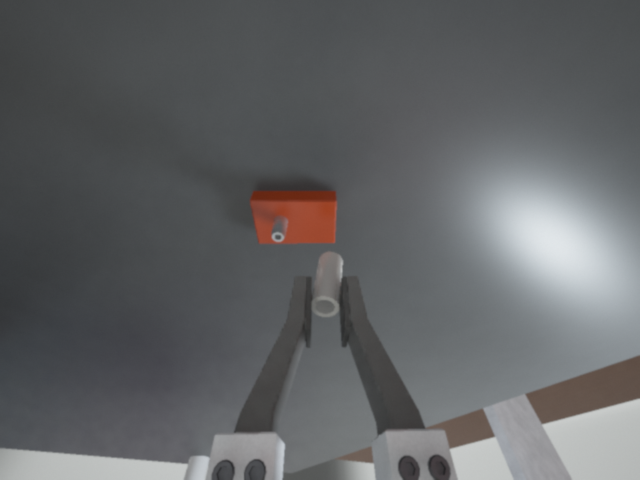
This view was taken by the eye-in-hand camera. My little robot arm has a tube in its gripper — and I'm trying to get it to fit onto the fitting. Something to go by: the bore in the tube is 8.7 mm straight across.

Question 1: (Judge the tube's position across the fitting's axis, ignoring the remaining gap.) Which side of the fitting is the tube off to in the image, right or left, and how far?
Right, 29.5 mm
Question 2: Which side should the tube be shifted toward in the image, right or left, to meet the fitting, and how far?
Left, 29.5 mm
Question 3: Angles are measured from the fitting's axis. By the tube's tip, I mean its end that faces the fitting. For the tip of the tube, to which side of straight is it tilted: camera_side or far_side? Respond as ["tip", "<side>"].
["tip", "far_side"]
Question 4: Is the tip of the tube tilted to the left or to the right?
The tip is tilted to the right.
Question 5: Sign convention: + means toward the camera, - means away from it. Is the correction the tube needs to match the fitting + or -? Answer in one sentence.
The correction is +.
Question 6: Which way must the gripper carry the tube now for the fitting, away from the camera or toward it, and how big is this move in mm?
Toward the camera, 6.2 mm.
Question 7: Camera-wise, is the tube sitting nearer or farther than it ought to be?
farther
